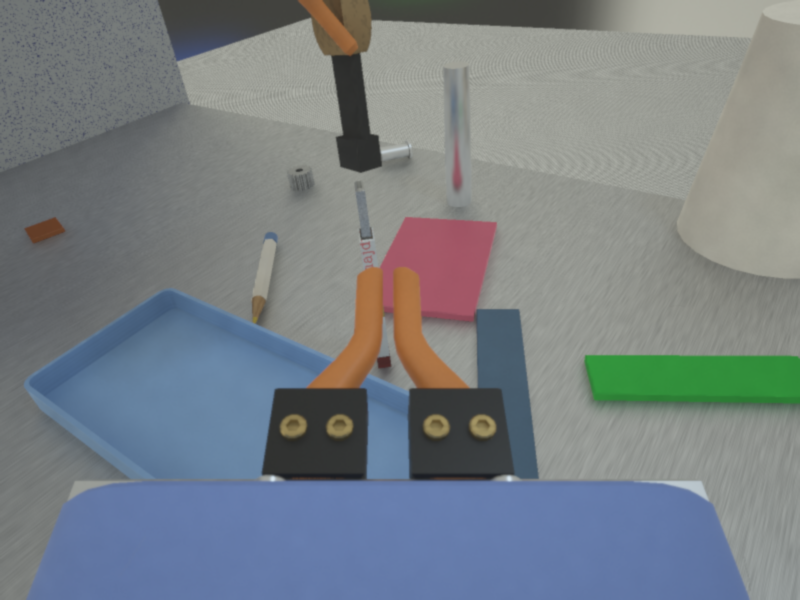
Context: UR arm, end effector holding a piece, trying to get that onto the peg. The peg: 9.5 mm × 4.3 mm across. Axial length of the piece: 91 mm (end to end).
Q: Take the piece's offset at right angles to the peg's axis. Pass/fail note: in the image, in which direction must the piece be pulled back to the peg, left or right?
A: Left
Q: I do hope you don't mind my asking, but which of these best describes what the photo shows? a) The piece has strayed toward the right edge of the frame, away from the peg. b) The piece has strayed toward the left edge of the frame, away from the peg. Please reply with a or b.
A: a
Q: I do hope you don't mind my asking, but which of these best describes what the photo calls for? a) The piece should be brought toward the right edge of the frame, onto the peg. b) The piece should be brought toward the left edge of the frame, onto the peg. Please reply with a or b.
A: b
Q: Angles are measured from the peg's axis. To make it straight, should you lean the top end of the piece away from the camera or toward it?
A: toward
